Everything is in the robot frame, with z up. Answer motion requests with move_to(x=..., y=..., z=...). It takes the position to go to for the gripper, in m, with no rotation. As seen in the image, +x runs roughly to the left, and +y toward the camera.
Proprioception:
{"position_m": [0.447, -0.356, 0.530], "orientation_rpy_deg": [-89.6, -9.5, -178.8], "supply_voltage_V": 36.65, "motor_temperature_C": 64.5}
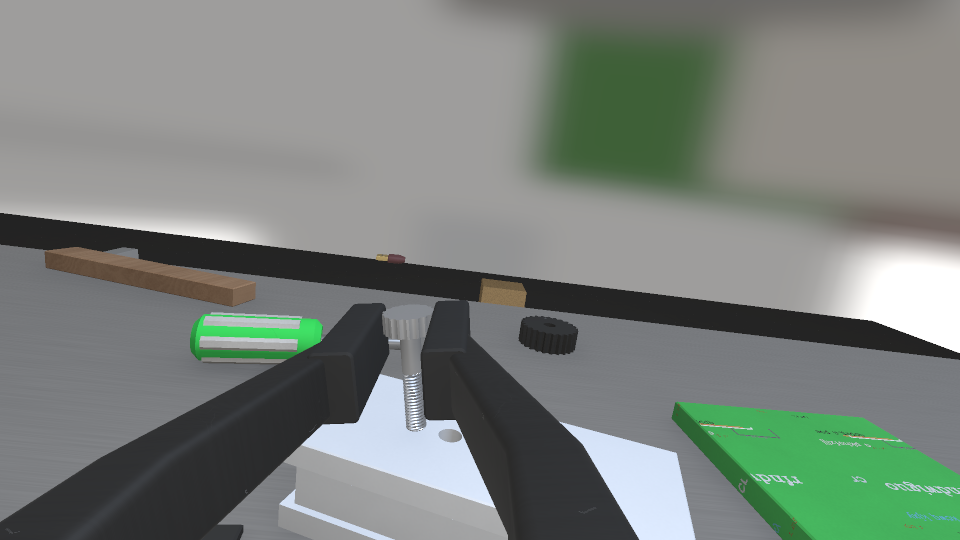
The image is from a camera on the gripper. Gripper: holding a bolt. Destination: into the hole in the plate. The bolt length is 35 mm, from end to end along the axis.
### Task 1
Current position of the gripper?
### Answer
[0.447, -0.356, 0.530]
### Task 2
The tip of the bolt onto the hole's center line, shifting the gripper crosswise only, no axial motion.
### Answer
move_to(x=0.437, y=-0.357, z=0.530)
